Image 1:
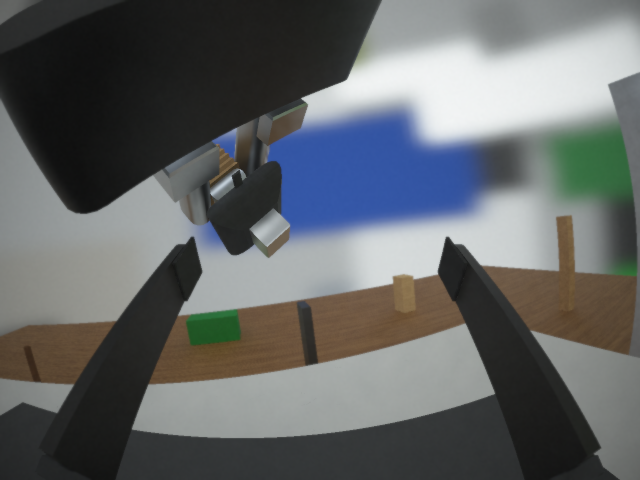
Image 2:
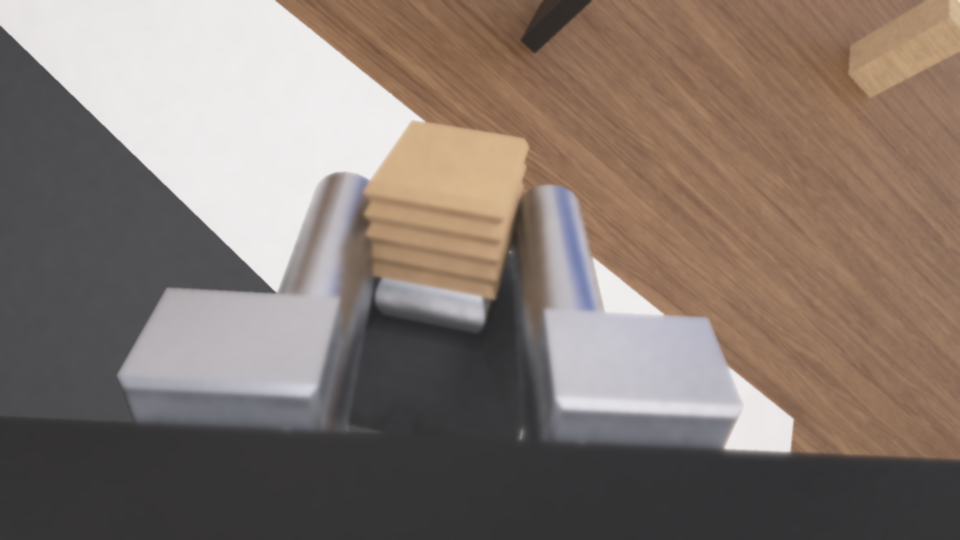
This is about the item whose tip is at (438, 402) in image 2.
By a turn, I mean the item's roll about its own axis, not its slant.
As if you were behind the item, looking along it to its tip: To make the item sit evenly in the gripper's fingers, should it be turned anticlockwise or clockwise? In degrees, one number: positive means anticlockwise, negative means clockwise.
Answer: 12

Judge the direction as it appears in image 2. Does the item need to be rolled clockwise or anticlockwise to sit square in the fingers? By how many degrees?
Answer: 12 degrees anticlockwise
